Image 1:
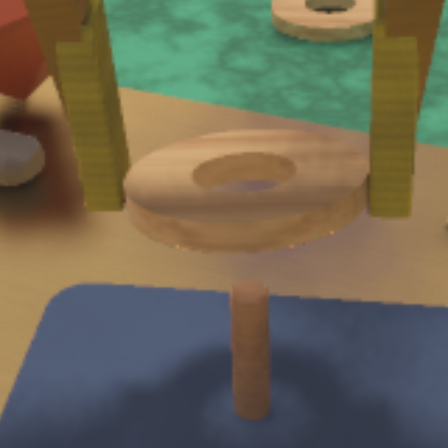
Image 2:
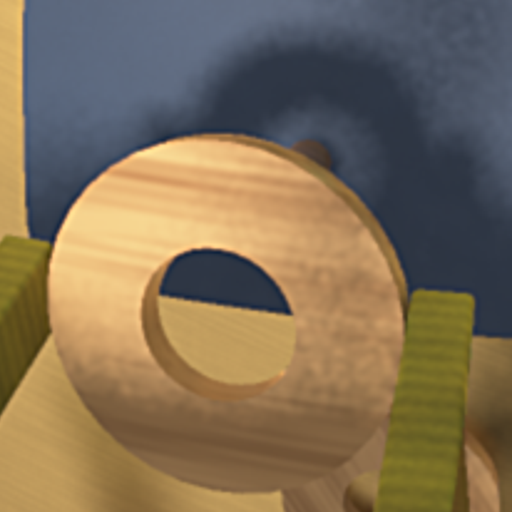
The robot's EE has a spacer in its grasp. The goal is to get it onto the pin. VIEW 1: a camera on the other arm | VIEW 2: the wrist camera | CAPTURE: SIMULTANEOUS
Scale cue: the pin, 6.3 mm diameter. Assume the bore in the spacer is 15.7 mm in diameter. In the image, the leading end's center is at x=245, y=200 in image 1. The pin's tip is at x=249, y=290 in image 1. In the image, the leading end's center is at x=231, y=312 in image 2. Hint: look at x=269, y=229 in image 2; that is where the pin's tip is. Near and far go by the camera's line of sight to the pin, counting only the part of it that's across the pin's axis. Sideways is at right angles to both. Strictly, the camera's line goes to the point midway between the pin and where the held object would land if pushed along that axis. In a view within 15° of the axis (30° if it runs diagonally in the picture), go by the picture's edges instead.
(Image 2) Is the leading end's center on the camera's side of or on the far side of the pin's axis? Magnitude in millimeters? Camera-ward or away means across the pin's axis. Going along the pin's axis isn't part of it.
2 mm to the far side
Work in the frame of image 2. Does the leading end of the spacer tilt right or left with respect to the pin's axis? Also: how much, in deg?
7 degrees right
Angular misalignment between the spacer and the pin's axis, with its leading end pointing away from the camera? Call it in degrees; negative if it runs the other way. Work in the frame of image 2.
6
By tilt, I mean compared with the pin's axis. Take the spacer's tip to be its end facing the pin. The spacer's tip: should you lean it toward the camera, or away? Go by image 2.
toward
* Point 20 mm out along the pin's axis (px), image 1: x=247, y=184
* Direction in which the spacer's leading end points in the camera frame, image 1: [0.13, 0.92, 0.38]
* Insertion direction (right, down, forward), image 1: [0.10, 0.84, 0.53]
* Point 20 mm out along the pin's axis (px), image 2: x=227, y=305
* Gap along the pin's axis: 18 mm
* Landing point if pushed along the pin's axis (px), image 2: x=269, y=242
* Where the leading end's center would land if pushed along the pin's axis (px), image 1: x=247, y=296
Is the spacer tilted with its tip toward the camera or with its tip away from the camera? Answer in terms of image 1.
It's tilted 9° with its tip toward the camera.
